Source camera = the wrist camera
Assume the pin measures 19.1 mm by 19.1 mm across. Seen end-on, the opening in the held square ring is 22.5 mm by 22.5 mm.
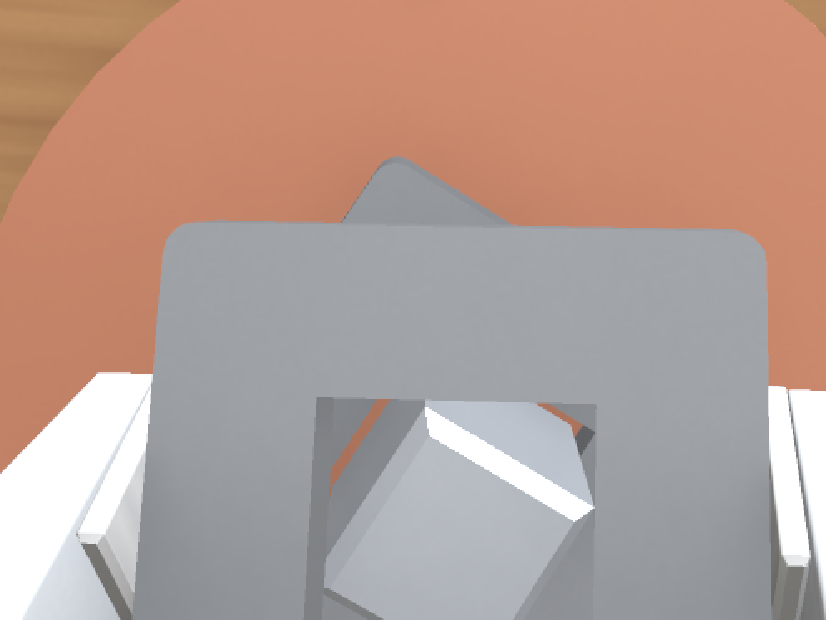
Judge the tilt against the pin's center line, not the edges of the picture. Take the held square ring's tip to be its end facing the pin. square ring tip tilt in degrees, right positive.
10
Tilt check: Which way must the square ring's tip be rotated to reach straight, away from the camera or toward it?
The tip must be rotated 10° toward the camera.
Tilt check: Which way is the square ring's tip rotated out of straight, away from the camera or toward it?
The tip is rotated 10° away from the camera.
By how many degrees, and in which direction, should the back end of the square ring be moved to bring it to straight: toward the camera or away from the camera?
10°, away from the camera
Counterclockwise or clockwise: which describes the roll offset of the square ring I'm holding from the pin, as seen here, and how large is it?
Counterclockwise, 32°.
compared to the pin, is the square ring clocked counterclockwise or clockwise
counterclockwise
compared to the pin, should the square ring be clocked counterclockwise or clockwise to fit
clockwise
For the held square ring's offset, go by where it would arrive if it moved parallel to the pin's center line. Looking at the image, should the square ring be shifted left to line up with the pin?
Yes
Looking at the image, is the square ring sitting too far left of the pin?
No
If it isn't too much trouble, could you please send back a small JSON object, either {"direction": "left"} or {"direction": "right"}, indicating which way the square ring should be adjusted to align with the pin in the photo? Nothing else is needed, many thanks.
{"direction": "left"}
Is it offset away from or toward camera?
Toward
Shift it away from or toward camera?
Away
